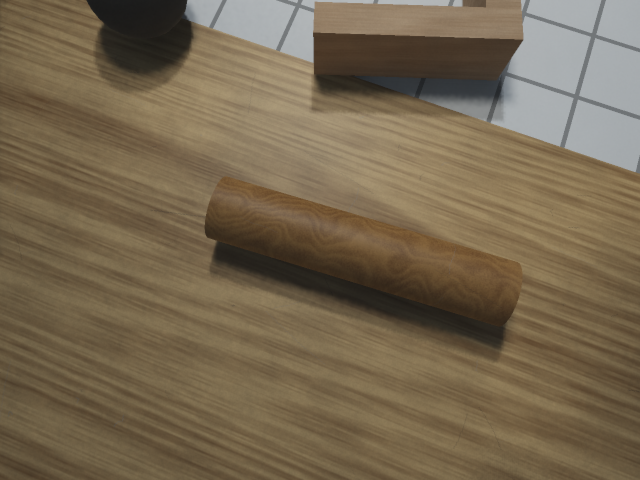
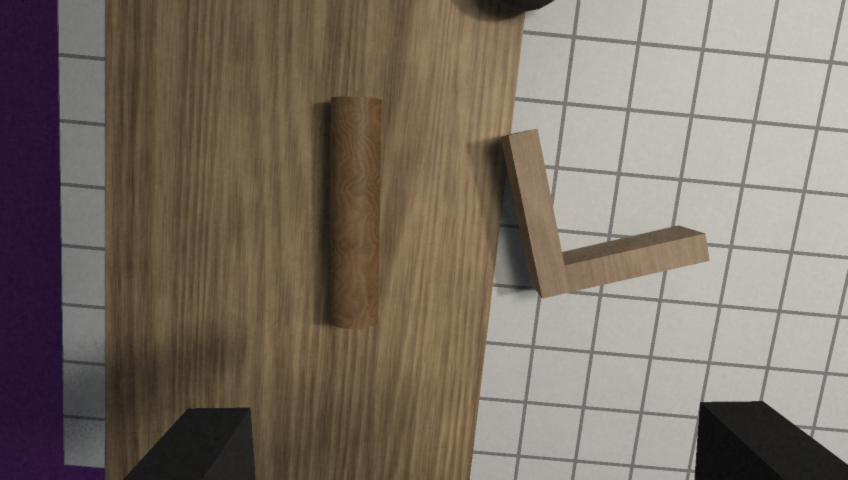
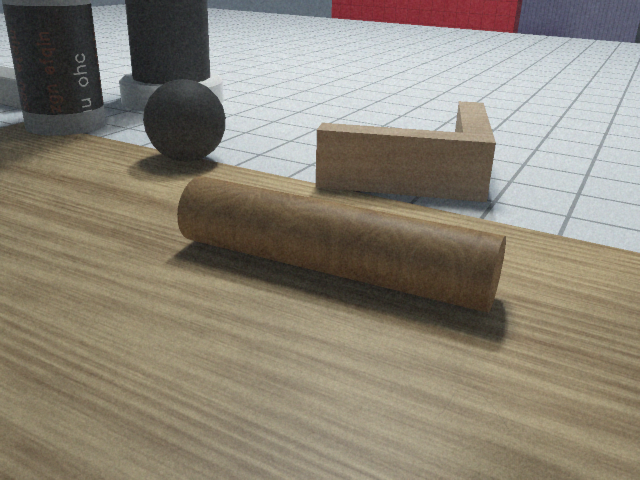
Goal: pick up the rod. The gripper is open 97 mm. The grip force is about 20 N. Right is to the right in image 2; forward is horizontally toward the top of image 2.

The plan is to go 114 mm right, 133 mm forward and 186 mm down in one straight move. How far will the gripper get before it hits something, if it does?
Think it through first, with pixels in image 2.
Path of the gripper's tip: (474, 439) to (668, 12)
Height above the table: 238 mm to 52 mm
Nothing is in the way.
Answer: All the way
